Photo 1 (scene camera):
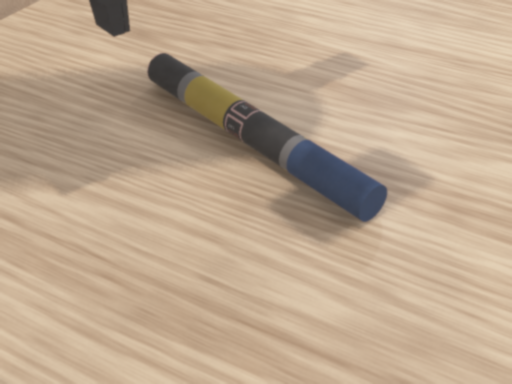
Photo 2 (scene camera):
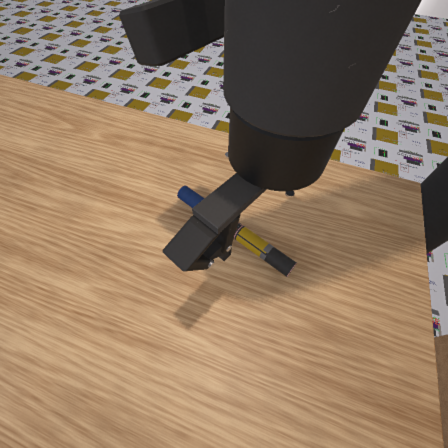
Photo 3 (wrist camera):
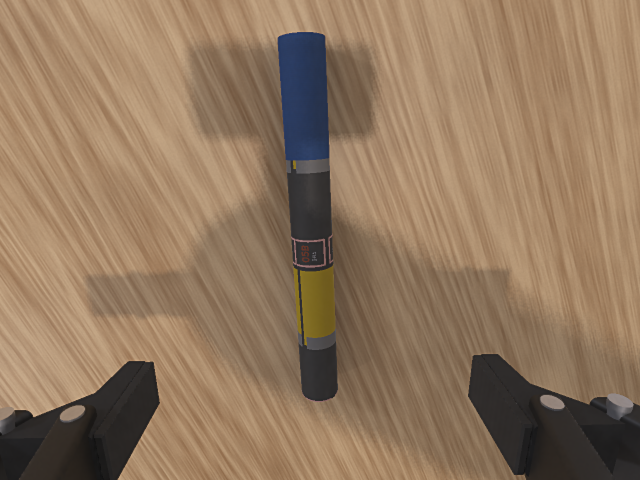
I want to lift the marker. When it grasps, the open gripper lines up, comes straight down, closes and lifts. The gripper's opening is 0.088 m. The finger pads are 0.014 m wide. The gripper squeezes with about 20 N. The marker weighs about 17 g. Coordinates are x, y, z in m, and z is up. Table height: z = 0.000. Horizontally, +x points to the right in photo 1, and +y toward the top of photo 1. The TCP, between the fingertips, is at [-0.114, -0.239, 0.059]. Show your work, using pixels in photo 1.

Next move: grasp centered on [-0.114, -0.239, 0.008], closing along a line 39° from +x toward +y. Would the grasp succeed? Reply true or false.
Open fingertips: [133, 135] and [286, 74]
Their height above the table: 0.008 m
Way in: clear.
The fingers overlap it by 0.008 m from their tips.
Width at the pads: 0.015 m
Once gripped, the pads press on it about 5° from head-on.
Weight: about 17 g
Center of mass: [253, 127], 0.027 m horizontally from the middle of where it's gripped
The pads can hold that.
Answer: true
